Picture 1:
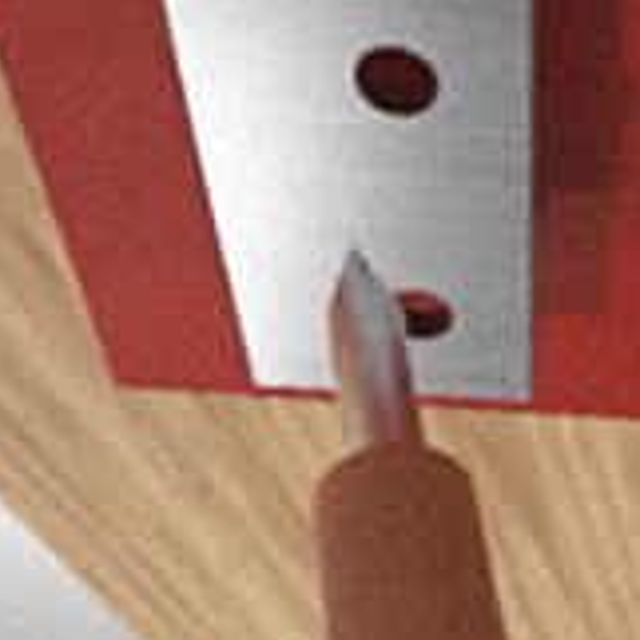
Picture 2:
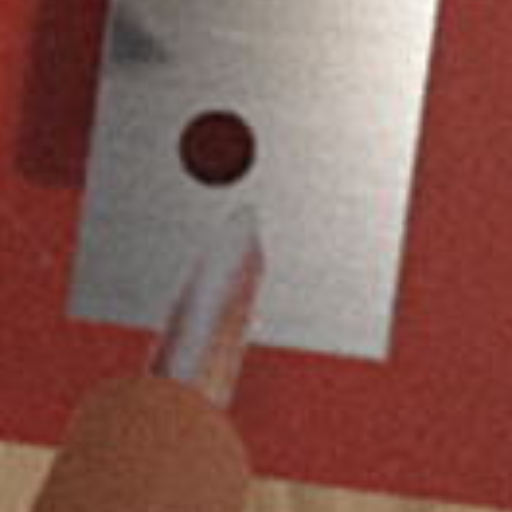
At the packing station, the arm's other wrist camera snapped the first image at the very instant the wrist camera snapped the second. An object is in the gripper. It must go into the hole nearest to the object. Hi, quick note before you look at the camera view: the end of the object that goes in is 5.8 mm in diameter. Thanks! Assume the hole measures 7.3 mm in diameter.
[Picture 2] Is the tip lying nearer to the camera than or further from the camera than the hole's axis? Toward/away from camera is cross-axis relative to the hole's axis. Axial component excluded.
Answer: Nearer
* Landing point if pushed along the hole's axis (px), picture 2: [240, 122]
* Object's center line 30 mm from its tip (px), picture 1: [396, 510]
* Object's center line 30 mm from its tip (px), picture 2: [154, 470]
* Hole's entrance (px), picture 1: [396, 82]
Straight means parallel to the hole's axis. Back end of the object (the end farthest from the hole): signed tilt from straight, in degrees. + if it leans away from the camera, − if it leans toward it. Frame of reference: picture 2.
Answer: 4.5°
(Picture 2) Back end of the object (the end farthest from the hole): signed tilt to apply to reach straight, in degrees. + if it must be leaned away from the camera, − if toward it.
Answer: -4.5°
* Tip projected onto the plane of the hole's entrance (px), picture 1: [378, 106]
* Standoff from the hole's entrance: 17.9 mm
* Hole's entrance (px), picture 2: [217, 148]
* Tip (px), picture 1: [353, 249]
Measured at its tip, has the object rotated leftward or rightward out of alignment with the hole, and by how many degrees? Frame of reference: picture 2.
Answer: Rightward, 14.3°
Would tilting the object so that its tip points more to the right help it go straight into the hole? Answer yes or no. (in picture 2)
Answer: no
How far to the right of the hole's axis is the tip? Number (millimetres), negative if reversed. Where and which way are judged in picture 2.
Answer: +2.4
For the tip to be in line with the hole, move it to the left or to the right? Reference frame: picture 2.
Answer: Left
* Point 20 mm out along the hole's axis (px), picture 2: [224, 250]
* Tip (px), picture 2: [250, 207]
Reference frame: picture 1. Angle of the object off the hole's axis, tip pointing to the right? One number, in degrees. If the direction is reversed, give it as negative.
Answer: -11.0
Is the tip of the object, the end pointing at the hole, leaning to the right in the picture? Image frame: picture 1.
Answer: No
